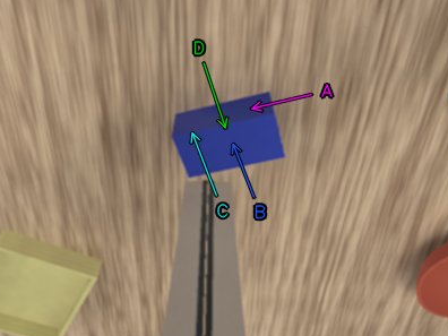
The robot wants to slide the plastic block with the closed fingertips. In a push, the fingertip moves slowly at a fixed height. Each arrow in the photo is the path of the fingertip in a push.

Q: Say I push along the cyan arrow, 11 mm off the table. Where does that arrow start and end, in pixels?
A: From (216, 195) to (192, 133)

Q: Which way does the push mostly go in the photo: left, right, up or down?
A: up

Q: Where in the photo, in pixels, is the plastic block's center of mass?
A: (228, 135)

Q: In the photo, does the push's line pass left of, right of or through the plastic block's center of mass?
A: Left of it

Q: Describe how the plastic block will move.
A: It slides, and turns clockwise by about 35° (seen from above).
